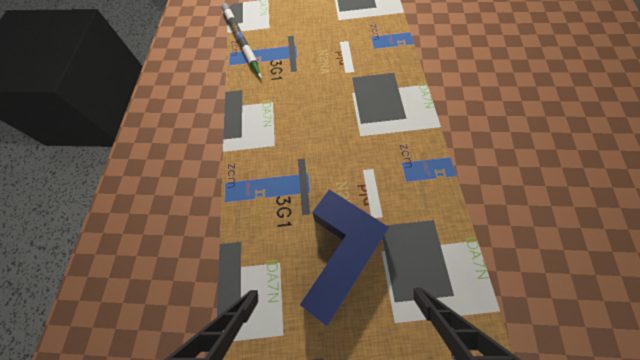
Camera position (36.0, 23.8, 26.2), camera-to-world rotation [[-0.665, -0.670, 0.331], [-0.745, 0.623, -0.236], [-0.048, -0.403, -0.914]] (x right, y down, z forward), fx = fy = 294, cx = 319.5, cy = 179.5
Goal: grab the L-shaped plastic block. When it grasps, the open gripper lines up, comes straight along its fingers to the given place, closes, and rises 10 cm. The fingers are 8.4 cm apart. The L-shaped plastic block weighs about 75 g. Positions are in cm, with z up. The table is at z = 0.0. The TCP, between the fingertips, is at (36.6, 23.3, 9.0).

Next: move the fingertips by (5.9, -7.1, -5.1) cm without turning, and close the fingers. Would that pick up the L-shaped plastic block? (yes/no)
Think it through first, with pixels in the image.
Open fingertips: (298, 180) and (400, 177)
Their height above the table: 3.9 cm
Way in: clear.
Between the pads: nothing. They close 2.5 cm to the side of it.
Answer: no
